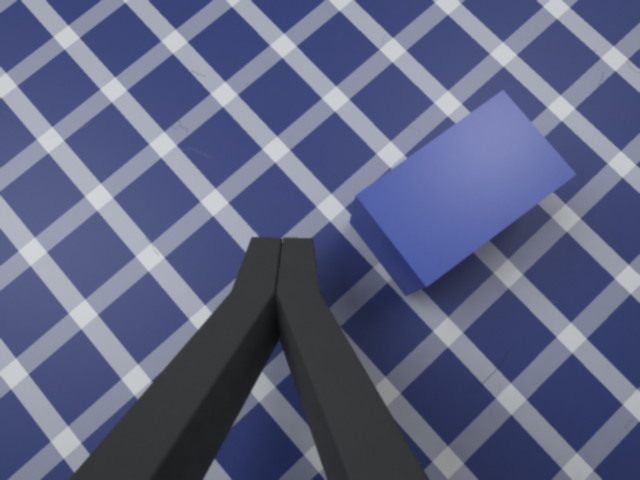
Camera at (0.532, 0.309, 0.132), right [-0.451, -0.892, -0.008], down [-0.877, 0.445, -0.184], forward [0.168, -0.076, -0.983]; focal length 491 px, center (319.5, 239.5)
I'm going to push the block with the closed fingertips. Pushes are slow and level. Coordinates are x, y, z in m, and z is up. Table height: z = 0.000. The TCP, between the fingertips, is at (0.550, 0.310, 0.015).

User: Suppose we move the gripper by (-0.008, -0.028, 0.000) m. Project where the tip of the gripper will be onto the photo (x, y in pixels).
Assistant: (404, 241)

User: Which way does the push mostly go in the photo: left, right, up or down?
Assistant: right

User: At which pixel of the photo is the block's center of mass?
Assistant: (450, 201)

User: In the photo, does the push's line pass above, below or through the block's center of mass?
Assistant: Below it

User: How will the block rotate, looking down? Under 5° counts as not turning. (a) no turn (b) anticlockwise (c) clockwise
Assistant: b
